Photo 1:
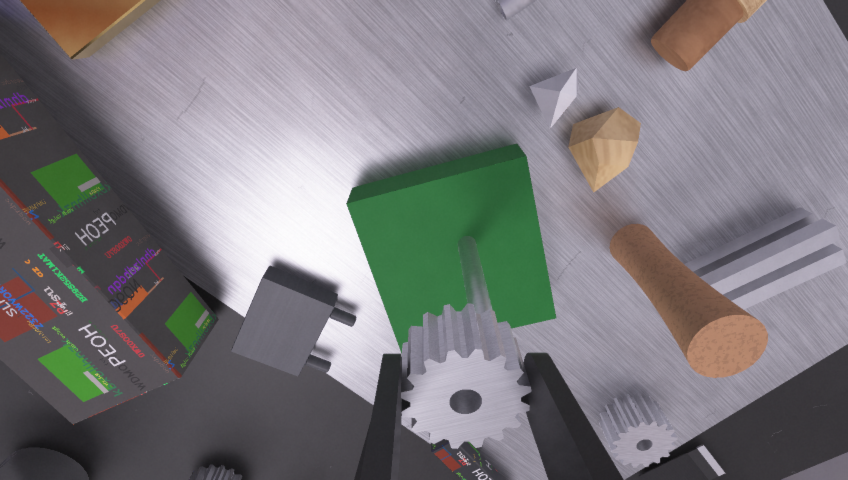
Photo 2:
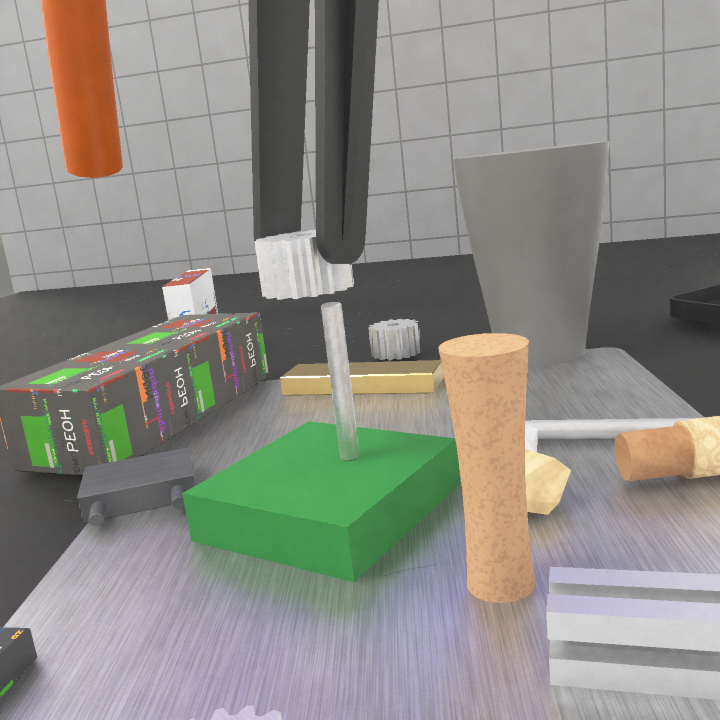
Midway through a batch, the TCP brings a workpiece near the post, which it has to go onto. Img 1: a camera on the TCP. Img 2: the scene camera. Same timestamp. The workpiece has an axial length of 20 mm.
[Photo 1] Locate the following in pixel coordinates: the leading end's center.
(459, 351)

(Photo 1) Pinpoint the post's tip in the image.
(484, 331)

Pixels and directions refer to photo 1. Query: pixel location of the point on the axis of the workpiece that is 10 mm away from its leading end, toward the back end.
(462, 375)

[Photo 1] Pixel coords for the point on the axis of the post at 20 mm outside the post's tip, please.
(494, 378)

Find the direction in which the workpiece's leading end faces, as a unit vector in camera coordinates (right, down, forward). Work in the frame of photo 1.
[-0.01, -0.44, 0.90]

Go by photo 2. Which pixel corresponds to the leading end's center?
(308, 289)

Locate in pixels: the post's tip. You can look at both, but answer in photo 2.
(330, 303)

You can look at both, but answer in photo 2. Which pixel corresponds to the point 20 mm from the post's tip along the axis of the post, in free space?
(323, 247)

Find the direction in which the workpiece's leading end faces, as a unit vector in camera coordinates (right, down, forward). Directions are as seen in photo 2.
[0.11, 0.96, 0.25]

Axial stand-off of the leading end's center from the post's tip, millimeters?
5.2 mm

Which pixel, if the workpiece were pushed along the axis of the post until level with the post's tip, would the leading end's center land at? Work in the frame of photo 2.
(310, 304)

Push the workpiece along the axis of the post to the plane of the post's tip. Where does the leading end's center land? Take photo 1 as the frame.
(458, 340)

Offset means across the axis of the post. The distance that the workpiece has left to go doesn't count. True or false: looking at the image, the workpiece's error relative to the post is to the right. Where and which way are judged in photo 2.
False

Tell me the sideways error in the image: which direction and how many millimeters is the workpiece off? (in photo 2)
Left, 7.3 mm

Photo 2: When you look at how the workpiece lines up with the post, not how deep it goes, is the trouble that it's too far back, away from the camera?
Yes

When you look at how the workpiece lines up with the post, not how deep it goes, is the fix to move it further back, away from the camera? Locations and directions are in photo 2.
No
